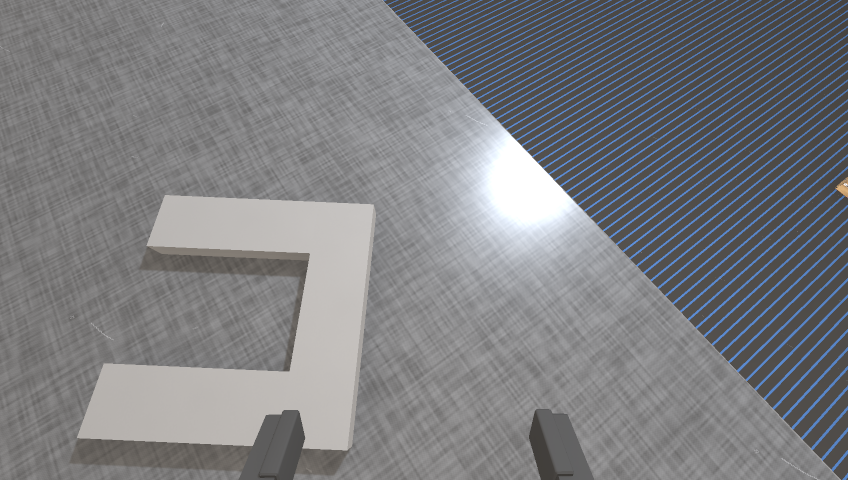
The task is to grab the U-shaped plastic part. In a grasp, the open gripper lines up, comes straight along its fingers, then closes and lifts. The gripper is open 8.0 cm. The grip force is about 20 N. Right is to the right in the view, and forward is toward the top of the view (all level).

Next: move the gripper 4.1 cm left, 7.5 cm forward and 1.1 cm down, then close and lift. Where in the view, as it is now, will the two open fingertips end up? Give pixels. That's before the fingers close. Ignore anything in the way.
(242, 238) and (417, 239)

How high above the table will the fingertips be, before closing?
3.3 cm

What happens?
The fingers miss it, and close on air.
